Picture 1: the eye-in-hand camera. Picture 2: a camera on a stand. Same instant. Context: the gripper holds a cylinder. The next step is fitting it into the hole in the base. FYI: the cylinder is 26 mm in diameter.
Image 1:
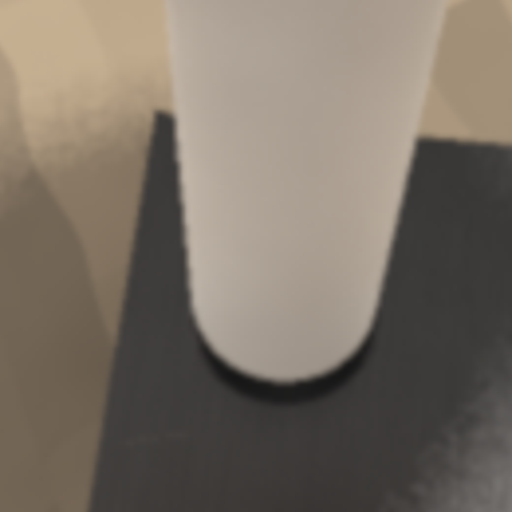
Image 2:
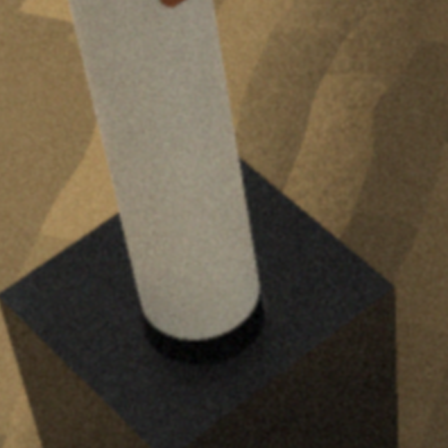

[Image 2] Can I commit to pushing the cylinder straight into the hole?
Yes. It's lined up and straight, so slide it straight in.
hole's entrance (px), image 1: (285,311)
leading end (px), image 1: (284,290)
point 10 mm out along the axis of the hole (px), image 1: (284,287)
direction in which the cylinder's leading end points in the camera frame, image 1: [-0.04, 0.42, 0.91]
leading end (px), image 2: (200,291)
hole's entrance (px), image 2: (204,313)
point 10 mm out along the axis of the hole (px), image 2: (199,286)
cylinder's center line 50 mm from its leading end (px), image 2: (168,133)
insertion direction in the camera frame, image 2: [0.03, 0.65, 0.76]
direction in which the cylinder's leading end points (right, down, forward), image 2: [0.06, 0.67, 0.74]
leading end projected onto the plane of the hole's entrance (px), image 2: (203,314)
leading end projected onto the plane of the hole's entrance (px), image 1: (285,309)
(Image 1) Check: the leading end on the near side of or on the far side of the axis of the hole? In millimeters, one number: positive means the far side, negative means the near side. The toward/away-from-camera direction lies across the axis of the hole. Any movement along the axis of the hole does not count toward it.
0.2
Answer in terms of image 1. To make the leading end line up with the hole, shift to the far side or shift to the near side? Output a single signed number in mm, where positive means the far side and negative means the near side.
-0.2
